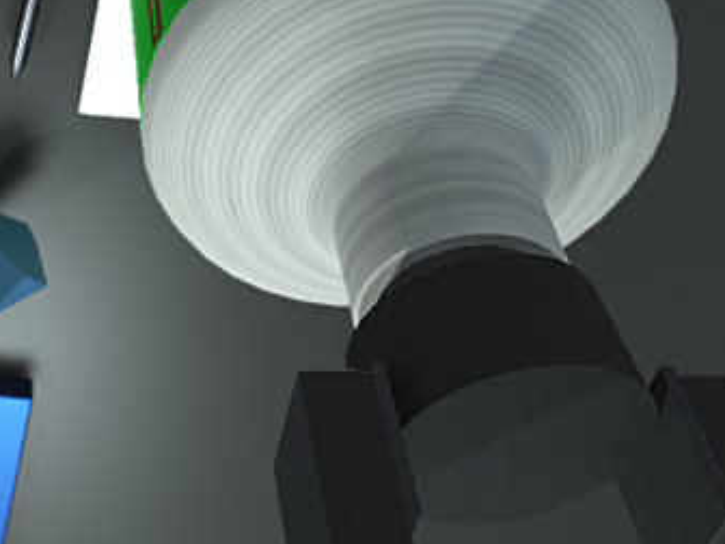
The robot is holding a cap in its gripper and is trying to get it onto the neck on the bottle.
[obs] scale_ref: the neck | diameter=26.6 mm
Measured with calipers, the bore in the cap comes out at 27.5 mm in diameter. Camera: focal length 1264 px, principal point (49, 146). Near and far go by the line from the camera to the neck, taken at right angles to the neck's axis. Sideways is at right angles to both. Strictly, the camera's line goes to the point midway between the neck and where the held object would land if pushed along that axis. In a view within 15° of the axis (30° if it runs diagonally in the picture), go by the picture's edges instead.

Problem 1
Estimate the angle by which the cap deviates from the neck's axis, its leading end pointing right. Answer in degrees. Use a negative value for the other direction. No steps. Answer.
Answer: -4
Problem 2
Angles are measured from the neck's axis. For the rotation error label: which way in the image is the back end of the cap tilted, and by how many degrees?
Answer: Right, 4°
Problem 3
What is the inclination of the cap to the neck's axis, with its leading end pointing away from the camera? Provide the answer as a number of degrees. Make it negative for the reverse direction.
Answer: -3
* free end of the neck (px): (463, 307)
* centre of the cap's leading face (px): (470, 337)
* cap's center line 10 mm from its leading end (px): (499, 406)
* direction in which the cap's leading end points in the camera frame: [-0.08, -0.67, 0.73]
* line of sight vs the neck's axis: 51°
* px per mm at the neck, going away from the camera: 5.2
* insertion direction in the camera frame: [0.00, -0.66, 0.75]
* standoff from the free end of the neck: 0.0047 m
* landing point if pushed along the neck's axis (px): (461, 308)
